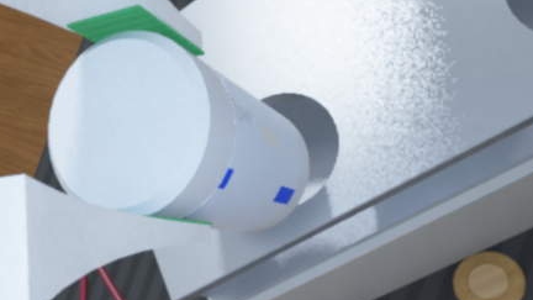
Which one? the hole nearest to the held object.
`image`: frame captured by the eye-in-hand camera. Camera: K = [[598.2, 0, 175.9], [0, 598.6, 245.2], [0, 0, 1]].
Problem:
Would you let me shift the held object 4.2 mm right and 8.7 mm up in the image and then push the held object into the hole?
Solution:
Not yet. Tilt the held object's back end 9.1° up in the image, pivoting on its leading end. Then make that move, and guide it straight in.
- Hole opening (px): [277, 150]
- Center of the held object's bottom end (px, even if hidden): [250, 170]
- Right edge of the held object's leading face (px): [303, 162]
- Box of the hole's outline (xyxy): [222, 92, 339, 209]
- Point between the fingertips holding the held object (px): [176, 142]
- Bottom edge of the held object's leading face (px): [255, 224]
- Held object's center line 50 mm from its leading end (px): [164, 140]
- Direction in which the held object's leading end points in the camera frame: [0.46, 0.01, 0.89]
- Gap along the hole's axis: 11.3 mm
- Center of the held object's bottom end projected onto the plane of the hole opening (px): [265, 181]
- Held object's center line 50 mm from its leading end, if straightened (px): [160, 102]
